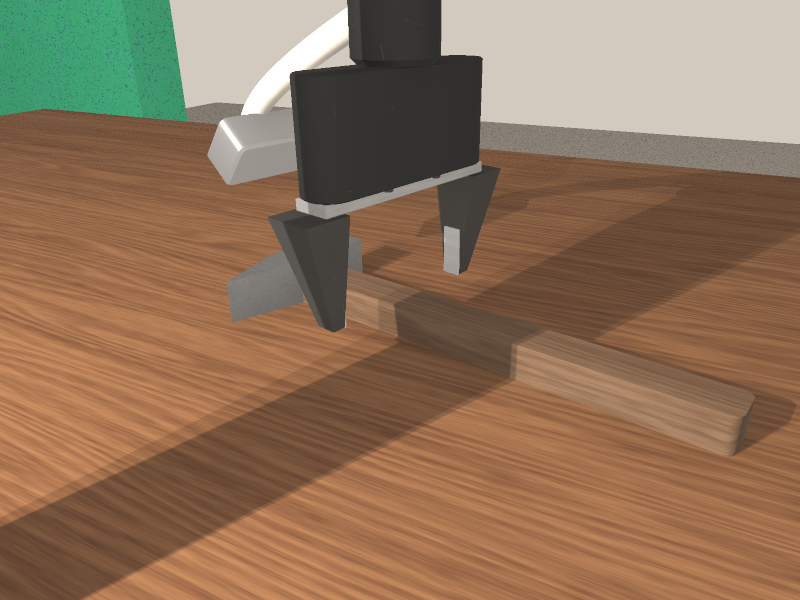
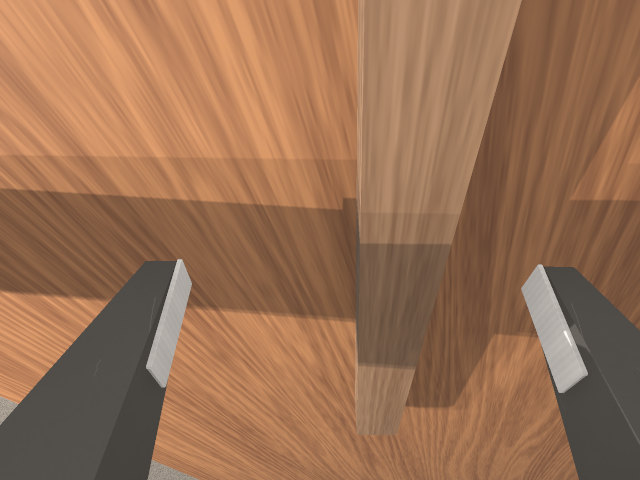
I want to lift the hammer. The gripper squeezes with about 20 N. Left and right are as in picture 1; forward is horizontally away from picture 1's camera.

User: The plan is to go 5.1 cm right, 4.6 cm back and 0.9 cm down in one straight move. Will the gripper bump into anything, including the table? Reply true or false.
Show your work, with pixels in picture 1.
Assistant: Path of the gripper's tip: [399, 296] to [506, 352]
Height above the table: 2.5 cm to 1.6 cm
Nothing is in the way.
Answer: false
